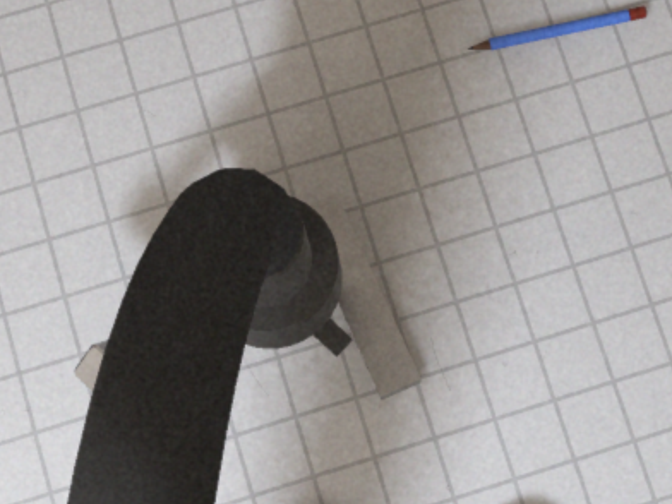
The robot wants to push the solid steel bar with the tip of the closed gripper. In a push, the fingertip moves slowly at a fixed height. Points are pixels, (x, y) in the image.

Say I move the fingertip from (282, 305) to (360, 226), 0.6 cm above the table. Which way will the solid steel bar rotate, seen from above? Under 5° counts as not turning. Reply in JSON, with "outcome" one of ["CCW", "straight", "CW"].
{"outcome": "CW"}
